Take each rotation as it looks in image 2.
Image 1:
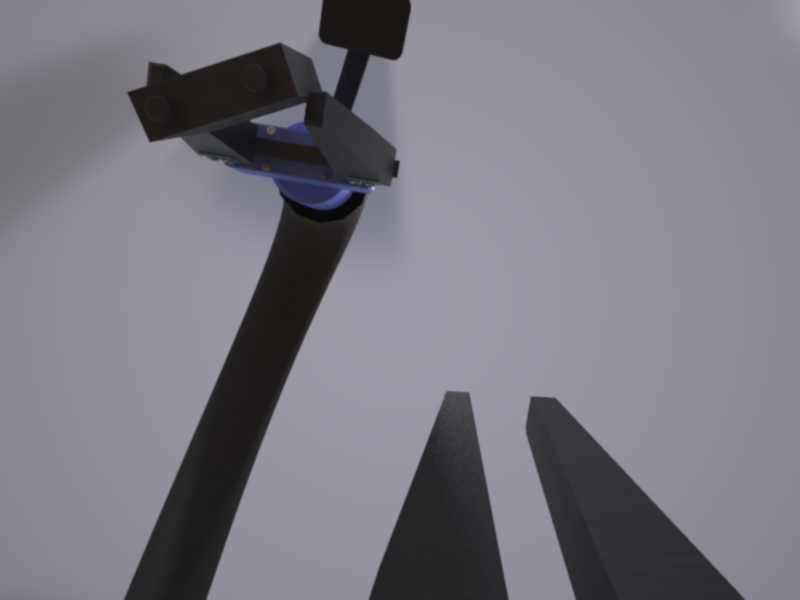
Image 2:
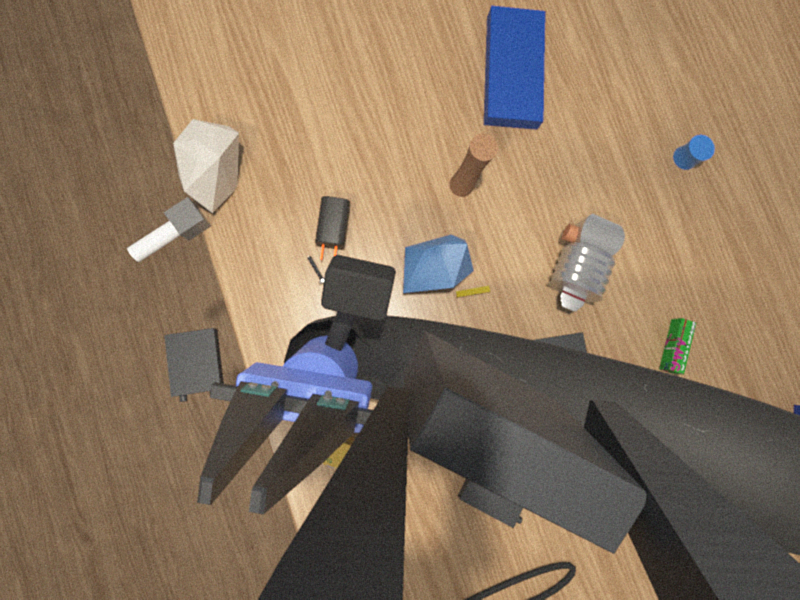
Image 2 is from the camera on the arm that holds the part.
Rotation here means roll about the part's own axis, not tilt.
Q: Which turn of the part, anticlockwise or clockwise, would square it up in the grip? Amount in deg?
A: 25° anticlockwise
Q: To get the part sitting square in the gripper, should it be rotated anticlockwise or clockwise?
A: anticlockwise
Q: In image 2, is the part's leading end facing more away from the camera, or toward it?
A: away
